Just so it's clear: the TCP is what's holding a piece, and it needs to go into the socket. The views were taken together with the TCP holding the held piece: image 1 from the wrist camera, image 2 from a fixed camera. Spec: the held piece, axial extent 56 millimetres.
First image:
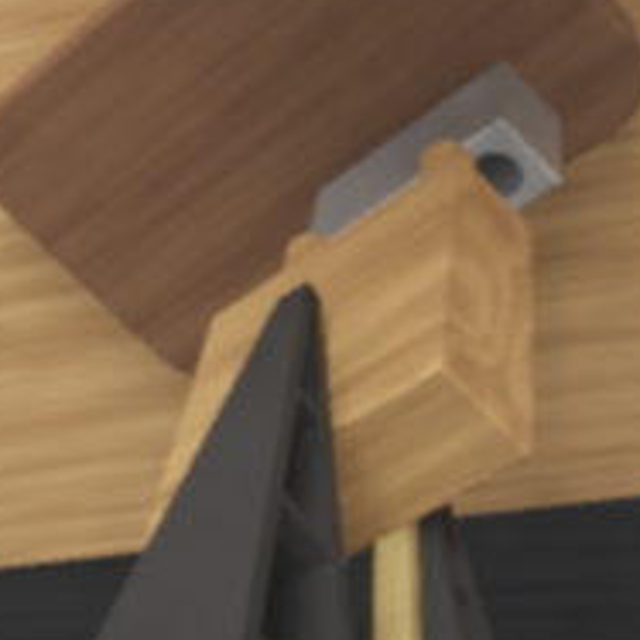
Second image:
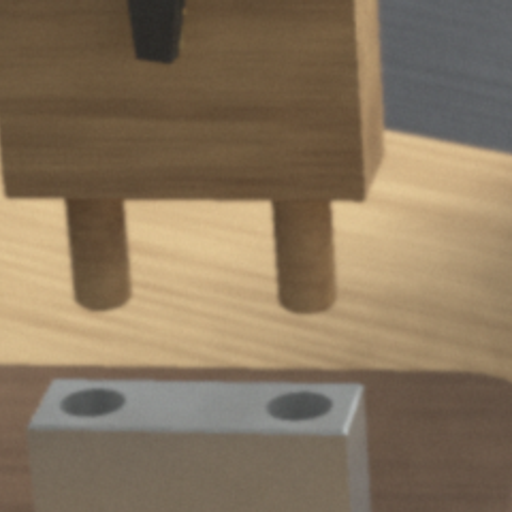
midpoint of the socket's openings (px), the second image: (195, 404)
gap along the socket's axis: 8.5 mm
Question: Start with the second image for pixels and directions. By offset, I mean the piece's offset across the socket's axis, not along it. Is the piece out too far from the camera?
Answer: Yes
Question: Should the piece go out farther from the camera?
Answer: No
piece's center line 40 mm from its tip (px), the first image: (346, 400)
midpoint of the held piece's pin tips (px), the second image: (205, 303)
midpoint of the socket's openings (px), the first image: (429, 220)
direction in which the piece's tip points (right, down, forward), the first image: [0.17, -0.41, 0.90]
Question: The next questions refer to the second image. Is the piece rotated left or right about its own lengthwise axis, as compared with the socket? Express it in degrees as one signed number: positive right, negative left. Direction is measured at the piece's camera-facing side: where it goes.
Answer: -0.5
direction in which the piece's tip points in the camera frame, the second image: [0.08, 0.88, 0.47]
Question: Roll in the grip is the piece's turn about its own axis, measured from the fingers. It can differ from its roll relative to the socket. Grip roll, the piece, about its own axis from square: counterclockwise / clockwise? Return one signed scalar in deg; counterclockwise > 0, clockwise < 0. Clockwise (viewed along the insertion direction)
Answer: 5.7
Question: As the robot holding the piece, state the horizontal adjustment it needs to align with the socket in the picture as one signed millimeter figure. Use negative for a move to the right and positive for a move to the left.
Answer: +2.1 mm
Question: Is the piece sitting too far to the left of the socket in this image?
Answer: No
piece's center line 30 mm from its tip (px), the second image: (185, 57)
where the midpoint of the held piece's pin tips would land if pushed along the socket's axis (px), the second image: (210, 369)
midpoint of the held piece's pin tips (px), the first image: (378, 207)
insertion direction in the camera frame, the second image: [0.08, 0.88, 0.47]
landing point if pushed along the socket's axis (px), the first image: (384, 175)
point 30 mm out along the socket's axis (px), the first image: (414, 352)
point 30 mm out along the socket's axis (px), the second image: (175, 160)
